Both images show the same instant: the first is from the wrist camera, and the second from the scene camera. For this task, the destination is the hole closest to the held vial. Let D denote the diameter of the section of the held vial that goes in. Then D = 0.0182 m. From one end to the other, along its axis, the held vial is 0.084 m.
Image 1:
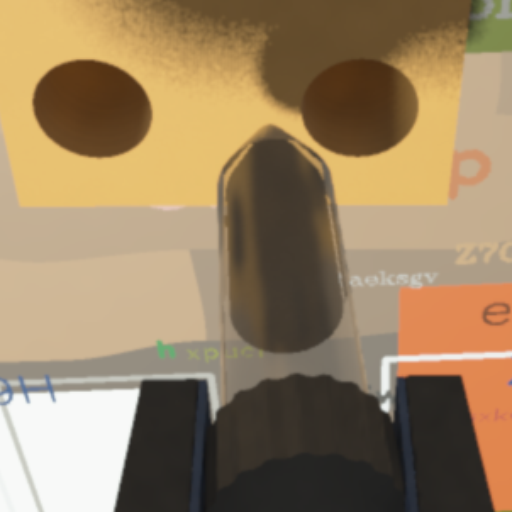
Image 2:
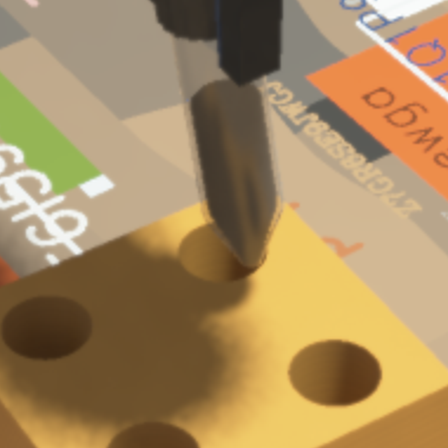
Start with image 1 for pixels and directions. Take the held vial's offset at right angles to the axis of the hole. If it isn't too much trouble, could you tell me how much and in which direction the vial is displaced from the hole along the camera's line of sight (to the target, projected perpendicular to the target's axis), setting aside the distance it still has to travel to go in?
3 mm toward the camera
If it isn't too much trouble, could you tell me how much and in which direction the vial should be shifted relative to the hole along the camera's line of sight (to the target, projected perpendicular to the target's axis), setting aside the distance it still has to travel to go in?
3 mm away from the camera
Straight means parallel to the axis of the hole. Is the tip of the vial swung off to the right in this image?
No.
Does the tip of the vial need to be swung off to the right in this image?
Yes.
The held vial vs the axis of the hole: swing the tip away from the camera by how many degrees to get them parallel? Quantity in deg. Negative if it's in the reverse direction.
-6
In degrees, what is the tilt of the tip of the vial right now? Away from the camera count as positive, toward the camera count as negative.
+6°
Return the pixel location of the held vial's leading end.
[270, 136]
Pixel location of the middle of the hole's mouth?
[359, 109]
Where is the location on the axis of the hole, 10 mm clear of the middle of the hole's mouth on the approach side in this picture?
[362, 144]
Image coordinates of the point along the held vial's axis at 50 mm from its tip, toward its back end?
[288, 328]
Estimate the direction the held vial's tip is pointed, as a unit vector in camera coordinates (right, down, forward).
[-0.08, -0.63, 0.77]
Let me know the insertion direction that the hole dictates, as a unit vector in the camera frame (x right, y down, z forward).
[-0.02, -0.71, 0.70]
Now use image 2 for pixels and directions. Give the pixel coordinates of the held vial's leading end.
[251, 260]
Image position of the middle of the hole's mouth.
[222, 251]
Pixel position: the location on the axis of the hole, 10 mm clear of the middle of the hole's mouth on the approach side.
[222, 219]
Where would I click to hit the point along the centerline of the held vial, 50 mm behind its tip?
[223, 88]
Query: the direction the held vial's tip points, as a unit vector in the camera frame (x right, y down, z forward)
[0.13, 0.73, 0.67]
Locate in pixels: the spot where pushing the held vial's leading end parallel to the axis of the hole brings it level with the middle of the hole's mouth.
[251, 293]
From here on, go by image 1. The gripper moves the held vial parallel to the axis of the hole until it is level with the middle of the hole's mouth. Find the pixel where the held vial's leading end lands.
[270, 100]
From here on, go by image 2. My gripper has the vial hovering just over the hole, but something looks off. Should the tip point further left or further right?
Further left.
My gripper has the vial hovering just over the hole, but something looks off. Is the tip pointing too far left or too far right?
Too far right.
